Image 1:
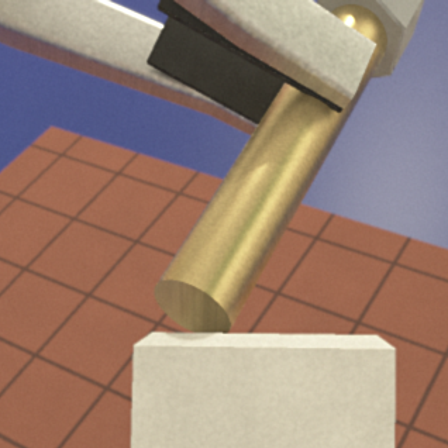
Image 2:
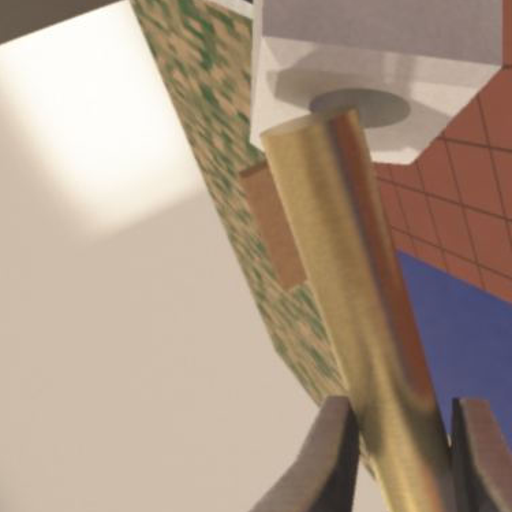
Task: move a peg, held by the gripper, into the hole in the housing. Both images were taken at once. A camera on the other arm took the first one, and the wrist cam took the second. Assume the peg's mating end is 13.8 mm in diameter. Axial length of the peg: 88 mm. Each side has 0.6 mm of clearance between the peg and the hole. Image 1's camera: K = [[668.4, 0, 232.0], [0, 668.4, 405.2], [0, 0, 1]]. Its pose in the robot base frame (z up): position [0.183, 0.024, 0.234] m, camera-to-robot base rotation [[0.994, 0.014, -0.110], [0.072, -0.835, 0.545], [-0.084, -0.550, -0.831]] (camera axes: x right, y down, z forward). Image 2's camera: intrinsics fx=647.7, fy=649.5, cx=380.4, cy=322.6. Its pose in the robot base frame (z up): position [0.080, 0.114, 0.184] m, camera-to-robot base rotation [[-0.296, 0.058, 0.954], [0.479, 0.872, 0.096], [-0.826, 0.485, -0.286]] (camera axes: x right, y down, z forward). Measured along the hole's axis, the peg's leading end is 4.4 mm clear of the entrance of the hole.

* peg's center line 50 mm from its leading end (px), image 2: [400, 420]
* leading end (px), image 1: [192, 309]
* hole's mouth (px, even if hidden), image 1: [228, 344]
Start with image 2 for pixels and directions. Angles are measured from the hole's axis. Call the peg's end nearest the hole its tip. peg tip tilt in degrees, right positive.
-18
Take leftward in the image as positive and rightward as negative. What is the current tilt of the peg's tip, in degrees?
18°
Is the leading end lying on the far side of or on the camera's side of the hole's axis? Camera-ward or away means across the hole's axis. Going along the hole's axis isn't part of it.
camera's side
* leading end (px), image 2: [308, 120]
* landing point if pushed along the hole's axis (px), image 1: [191, 337]
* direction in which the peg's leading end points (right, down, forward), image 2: [-0.26, -0.87, -0.42]
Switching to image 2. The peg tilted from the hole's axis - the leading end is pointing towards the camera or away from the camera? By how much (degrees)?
towards, 28 degrees
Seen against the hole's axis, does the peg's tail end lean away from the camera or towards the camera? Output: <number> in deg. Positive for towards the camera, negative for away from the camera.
-28
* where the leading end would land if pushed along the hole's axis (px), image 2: [308, 88]
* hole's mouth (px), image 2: [360, 109]
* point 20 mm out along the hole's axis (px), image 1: [231, 229]
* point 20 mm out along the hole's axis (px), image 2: [358, 245]
